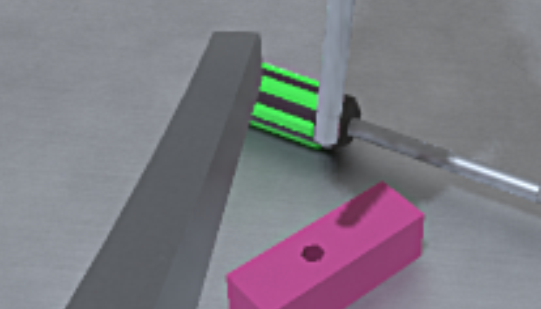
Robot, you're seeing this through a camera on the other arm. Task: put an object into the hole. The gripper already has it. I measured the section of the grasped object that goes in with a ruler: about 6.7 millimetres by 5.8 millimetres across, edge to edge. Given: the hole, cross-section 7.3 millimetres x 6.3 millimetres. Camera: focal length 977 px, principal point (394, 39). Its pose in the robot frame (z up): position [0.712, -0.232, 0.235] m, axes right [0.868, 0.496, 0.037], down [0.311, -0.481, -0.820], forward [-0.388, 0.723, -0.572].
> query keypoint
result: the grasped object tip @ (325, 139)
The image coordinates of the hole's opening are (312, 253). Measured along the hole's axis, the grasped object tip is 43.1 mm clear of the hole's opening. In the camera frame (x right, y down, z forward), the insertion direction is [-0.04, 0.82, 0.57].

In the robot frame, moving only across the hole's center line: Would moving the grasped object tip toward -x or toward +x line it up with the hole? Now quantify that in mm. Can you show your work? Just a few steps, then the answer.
Move to the right ≈ -4.0 mm, along [0.83, 0.56, 0.00]
Move further from the camera ≈ -0.8 mm, along [-0.56, 0.83, 0.00]
x: -4.0 × 0.83 + -0.8 × -0.56 = -2.9 mm
So: -x, 2.9 mm

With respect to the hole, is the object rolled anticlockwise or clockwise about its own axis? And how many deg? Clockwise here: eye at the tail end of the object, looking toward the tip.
Unclear from this view: somewhere between 8° clockwise and 28° anticlockwise. I'd look again from closer, or from another side.

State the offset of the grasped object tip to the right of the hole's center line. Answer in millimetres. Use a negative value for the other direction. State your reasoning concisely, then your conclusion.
Tip at (325, 139), hole at (312, 253)
Gap along the axis ≈ 43.1 mm
Pushed straight in, it lands at (326, 251)
Its miss has a component of 13.5 px to the right
Scale that way ≈ 3.41 px/mm
Offset = 13.5 / 3.41 = 4.0 mm
So: 4.0

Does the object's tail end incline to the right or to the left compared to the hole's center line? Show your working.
Tip at (325, 139)
30 mm back along its center line: (336, 44)
If it were straight, that would be at (325, 48)
The difference has a component of 11.1 px to the right
At about 3.96 px/mm, that's 11.1 / 3.96 = 2.8 mm
Its tail end leans asin(2.8 / 30) = 5° that way, so its tip points to the left
So: right

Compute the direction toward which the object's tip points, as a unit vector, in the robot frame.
[-0.04, -0.11, -0.99]

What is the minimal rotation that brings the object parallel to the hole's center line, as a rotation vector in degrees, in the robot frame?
[6, -2, 0]
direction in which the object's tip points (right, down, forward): [-0.13, 0.85, 0.50]
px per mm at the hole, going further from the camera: 2.6
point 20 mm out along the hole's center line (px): (312, 204)
